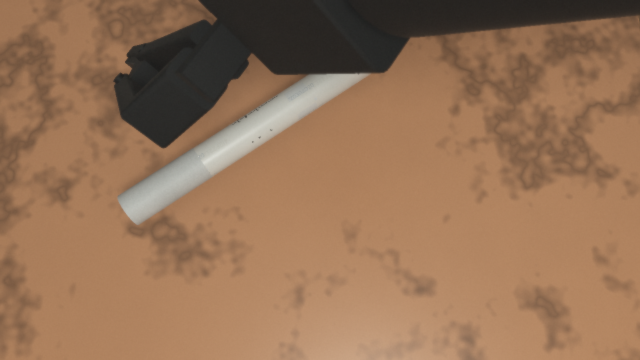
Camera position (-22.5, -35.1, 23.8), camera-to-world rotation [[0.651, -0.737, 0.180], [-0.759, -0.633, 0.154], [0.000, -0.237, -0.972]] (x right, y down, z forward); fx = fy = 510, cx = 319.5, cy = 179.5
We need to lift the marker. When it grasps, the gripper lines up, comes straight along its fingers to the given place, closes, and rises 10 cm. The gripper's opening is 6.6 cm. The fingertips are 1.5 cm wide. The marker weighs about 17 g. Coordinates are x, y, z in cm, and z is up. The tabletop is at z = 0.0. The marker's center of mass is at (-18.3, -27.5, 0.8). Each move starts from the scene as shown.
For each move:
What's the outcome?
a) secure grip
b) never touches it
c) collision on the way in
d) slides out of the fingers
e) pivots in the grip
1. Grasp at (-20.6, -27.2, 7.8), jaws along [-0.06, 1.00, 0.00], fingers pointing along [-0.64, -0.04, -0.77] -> b
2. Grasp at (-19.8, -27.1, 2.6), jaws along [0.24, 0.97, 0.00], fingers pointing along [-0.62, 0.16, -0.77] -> b
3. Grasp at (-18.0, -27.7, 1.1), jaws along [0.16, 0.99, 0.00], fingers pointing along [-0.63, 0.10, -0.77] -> a
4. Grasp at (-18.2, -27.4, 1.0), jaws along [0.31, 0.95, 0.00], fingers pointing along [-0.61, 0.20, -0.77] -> a
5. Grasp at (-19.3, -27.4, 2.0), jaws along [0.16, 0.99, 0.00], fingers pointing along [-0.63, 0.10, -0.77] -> d
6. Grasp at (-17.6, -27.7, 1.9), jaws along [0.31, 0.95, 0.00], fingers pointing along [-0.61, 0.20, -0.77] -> d
